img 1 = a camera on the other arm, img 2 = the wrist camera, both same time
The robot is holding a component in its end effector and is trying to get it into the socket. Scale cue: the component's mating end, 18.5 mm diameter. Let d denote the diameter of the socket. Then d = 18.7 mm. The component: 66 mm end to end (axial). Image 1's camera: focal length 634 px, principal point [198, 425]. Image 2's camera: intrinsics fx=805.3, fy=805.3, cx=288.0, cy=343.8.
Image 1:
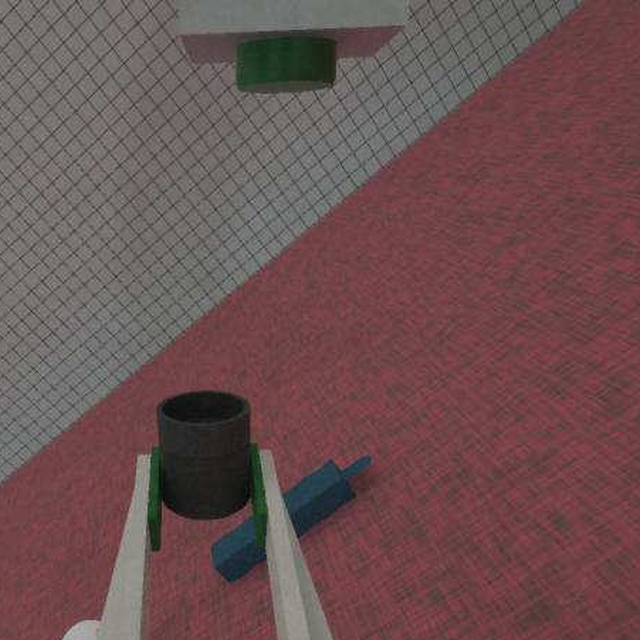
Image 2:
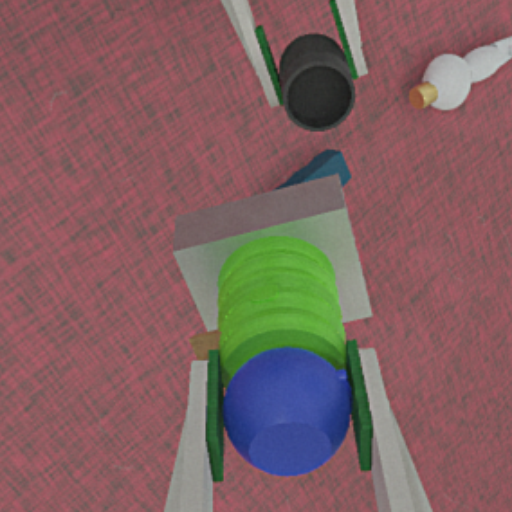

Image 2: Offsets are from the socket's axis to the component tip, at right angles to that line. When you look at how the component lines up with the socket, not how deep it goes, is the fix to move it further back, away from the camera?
No

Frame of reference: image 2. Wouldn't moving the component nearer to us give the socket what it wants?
Yes

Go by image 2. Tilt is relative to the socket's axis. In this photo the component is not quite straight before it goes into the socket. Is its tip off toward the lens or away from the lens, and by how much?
Toward the lens, 2°

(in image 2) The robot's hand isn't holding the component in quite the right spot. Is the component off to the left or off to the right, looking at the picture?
It's off to the left.

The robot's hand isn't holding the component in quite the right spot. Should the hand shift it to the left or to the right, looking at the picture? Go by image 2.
It should shift it to the right.
